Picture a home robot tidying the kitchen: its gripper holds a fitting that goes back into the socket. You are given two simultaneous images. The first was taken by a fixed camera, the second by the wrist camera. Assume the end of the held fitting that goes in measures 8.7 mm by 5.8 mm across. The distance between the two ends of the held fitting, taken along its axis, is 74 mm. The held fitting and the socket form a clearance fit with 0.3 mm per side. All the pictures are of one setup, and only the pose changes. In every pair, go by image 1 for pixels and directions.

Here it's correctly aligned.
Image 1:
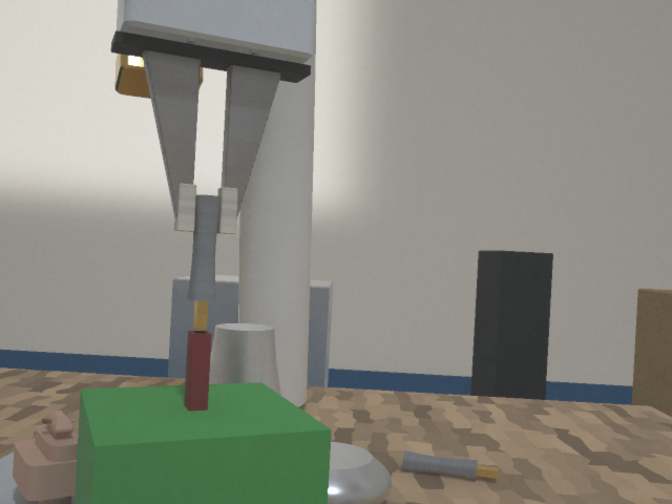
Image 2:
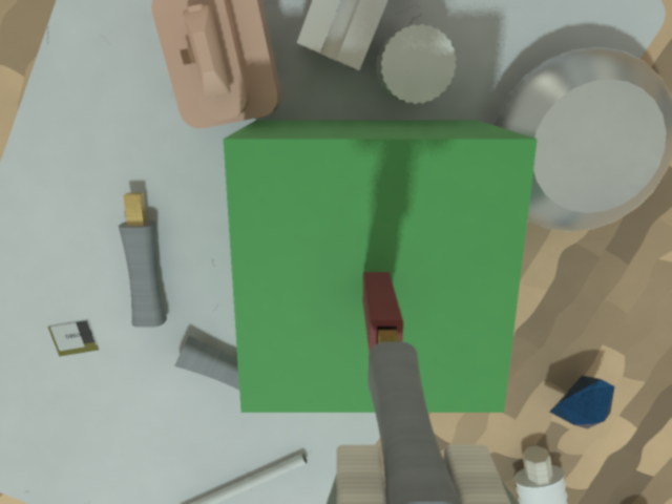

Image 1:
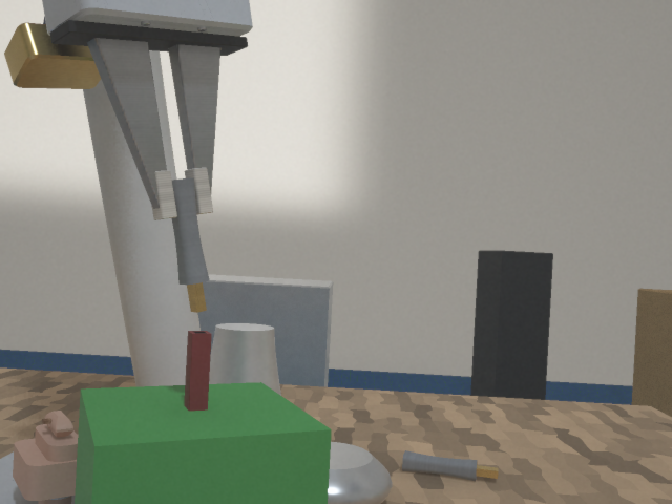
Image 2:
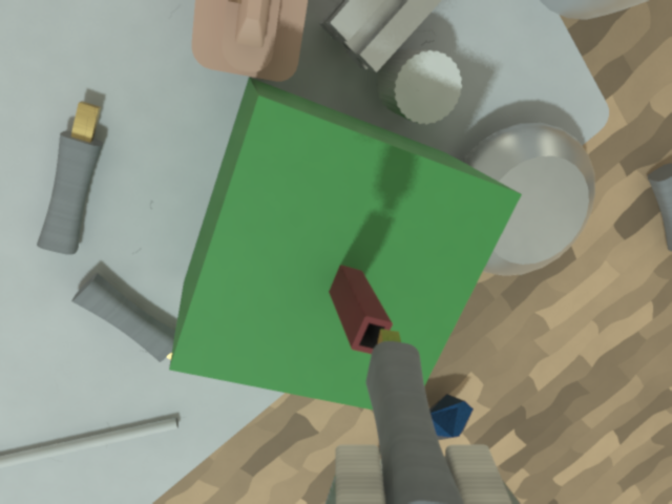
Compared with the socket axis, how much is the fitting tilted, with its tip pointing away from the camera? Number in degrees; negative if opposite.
3

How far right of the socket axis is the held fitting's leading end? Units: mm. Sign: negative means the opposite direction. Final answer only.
-1.2

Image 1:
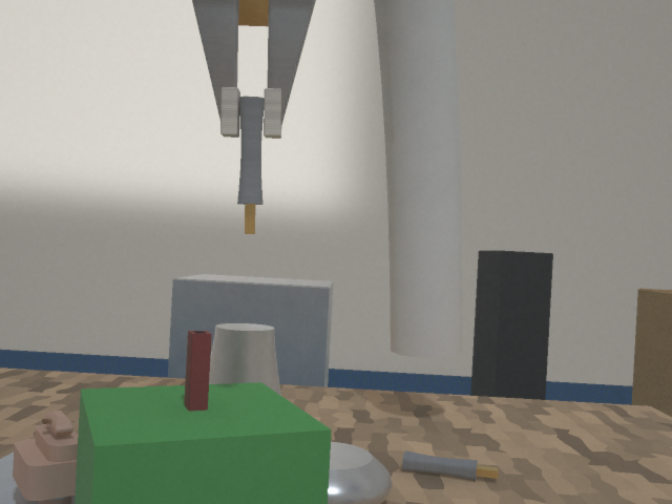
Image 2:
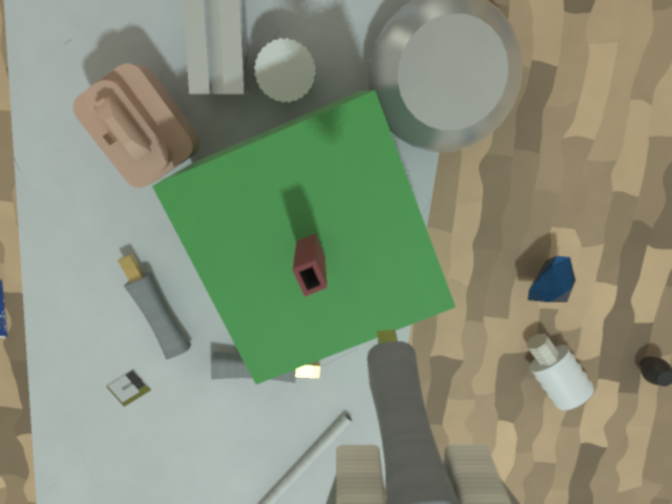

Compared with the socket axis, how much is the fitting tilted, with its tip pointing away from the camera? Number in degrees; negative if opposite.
1

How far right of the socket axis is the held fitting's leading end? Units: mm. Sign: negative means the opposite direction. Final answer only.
24.6

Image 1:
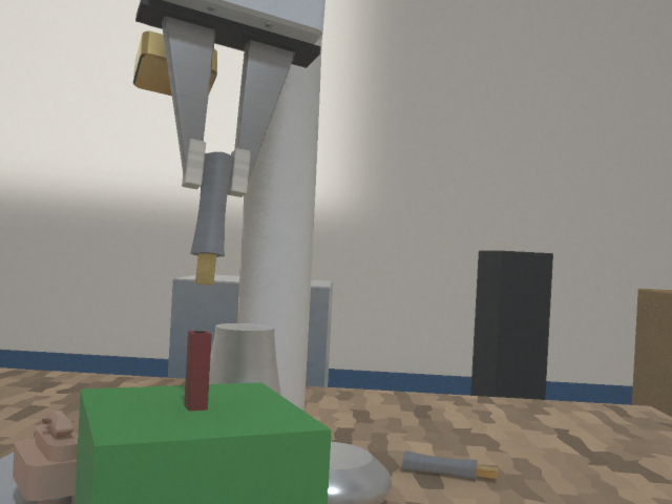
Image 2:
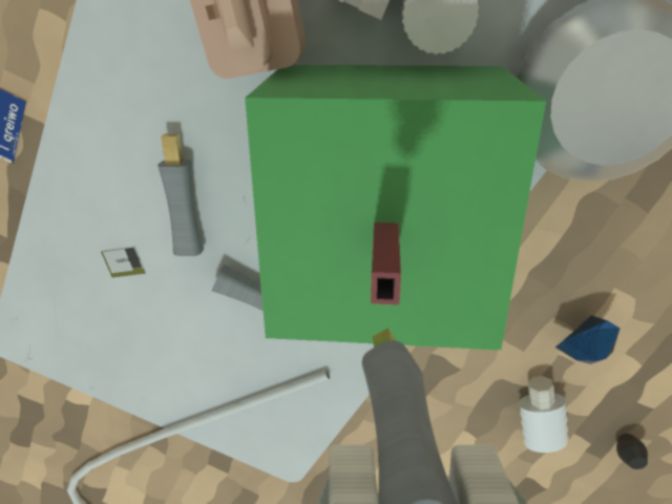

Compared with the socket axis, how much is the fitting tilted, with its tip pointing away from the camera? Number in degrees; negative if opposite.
-10

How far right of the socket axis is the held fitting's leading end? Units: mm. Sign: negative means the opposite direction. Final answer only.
1.1
